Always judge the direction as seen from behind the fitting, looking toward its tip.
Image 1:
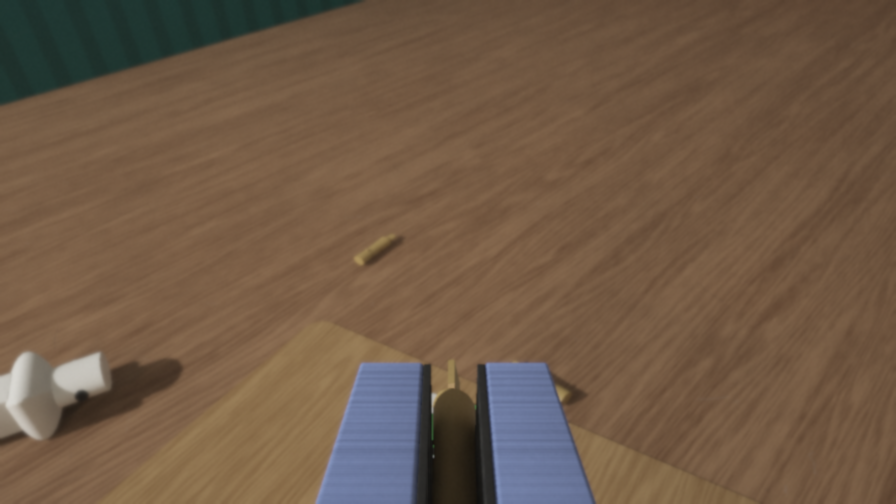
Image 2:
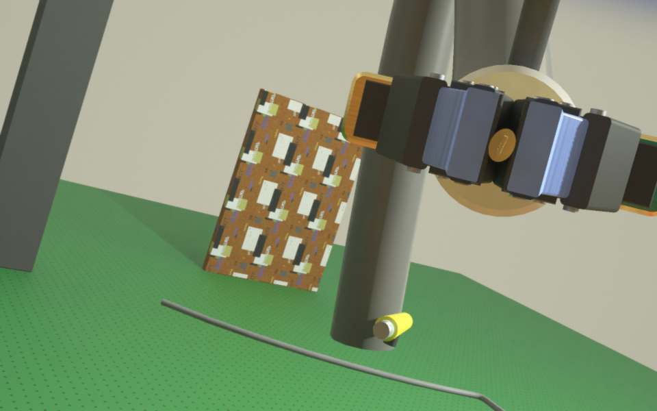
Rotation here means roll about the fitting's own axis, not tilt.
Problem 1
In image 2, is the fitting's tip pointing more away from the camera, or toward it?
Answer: Toward
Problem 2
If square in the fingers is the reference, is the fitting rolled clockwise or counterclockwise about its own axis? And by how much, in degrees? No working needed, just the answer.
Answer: 11° counterclockwise
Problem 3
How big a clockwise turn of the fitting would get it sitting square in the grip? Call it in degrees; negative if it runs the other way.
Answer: 11
